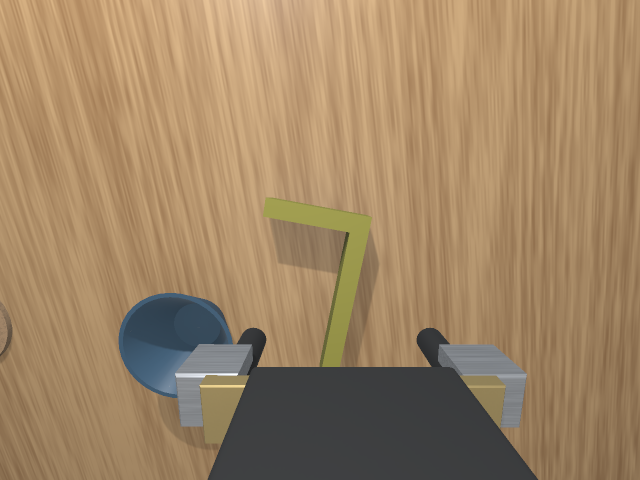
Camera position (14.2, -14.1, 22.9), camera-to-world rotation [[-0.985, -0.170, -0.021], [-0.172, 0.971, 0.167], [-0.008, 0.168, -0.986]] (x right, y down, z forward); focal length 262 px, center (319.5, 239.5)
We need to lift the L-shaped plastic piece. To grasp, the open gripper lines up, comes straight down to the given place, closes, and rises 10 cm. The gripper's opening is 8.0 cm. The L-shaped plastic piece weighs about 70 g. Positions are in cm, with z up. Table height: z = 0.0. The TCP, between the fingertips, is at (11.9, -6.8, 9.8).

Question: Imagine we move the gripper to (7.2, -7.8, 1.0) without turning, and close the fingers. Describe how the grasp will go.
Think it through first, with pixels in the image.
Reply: Open fingertips: (342, 281) and (435, 281)
Their height above the table: 1.0 cm
Way in: a finger hits the L-shaped plastic piece at (337, 292).
Answer: A finger hits the L-shaped plastic piece on the way in.

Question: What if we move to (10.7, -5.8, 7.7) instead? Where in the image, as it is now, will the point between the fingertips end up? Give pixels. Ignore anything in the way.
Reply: (353, 336)

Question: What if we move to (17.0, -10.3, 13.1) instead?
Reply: (234, 279)
